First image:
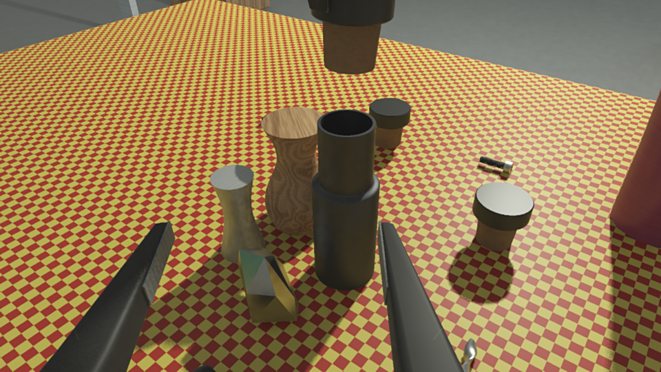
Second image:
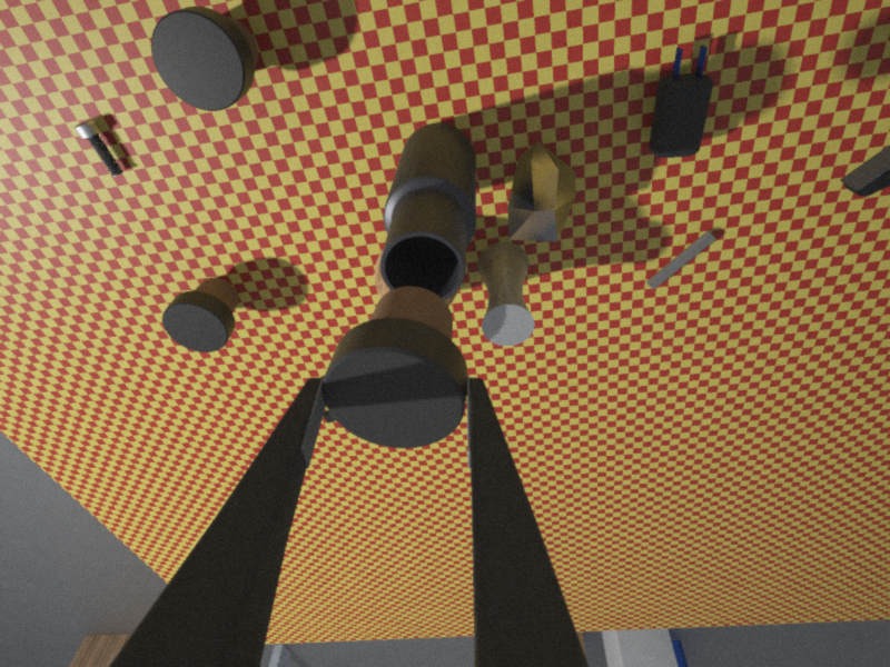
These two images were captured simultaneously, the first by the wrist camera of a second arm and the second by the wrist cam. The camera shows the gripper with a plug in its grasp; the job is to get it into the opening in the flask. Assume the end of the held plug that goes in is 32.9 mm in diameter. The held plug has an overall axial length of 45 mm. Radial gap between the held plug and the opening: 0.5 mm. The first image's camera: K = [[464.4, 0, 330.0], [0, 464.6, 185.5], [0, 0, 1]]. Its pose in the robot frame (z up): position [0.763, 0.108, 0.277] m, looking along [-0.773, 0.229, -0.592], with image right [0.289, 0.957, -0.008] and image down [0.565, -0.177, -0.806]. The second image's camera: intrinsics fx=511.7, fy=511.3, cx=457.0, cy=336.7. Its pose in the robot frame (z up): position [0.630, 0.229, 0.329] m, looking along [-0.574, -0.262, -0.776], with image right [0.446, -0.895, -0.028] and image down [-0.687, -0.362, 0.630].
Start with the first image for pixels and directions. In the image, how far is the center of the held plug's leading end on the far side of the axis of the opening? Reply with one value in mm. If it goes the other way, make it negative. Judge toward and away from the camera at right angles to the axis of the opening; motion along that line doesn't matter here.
-1.1
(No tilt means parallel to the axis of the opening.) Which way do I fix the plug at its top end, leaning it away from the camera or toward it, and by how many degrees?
Toward the camera, 2.4°
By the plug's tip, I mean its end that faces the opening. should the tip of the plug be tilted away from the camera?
yes
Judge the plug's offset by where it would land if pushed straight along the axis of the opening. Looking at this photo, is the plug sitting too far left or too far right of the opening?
It's sitting too far right.
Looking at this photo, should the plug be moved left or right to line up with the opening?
It should be moved left.
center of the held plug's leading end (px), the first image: x=349, y=65
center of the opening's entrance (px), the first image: x=346, y=122
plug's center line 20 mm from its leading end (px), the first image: x=351, y=31
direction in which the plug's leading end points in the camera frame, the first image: [-0.03, 0.83, 0.56]
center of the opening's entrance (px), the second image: x=422, y=270
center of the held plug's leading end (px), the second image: x=413, y=319
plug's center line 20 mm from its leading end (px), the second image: x=405, y=353
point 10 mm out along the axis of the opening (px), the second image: x=420, y=282
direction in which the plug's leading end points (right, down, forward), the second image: [0.08, -0.63, 0.77]
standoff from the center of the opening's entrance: 38.7 mm
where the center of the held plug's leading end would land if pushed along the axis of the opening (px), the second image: x=422, y=266
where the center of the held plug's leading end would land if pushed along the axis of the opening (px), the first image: x=348, y=123
